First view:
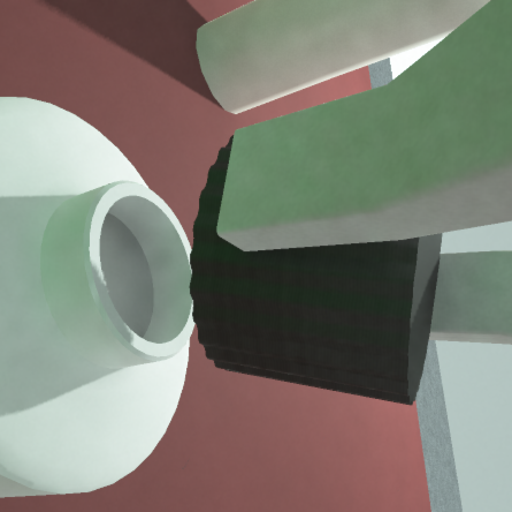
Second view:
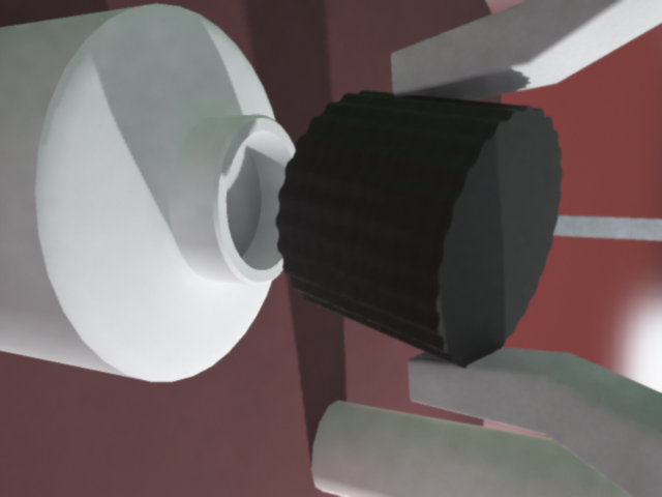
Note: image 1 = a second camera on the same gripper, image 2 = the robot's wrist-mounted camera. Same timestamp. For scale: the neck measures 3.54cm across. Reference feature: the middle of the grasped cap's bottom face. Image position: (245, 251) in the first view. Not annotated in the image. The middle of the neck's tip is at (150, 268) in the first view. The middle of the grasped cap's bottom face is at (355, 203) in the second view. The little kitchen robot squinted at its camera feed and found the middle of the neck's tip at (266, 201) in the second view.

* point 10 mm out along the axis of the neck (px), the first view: (194, 256)
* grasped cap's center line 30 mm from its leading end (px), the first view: (423, 269)
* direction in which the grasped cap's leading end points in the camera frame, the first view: [-0.91, -0.11, 0.39]
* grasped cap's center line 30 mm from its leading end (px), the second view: (503, 241)
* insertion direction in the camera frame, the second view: [-0.91, -0.06, 0.41]
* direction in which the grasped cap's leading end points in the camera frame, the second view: [-0.74, -0.25, 0.62]
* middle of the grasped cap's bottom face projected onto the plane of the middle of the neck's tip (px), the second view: (262, 200)
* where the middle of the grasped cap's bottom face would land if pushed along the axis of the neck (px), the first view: (150, 276)
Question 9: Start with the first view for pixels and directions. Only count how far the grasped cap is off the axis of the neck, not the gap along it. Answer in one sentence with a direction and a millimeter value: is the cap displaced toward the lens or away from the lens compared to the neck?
It is displaced 1.0 mm toward the lens.
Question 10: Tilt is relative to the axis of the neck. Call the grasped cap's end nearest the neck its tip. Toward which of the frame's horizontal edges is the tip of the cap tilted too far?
Toward the top edge
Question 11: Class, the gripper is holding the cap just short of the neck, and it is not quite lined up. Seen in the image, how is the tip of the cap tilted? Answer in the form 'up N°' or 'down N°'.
up 19°
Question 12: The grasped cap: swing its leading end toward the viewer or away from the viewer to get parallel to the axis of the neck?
away
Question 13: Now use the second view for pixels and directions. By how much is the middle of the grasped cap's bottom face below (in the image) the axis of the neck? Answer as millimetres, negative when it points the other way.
-0.2
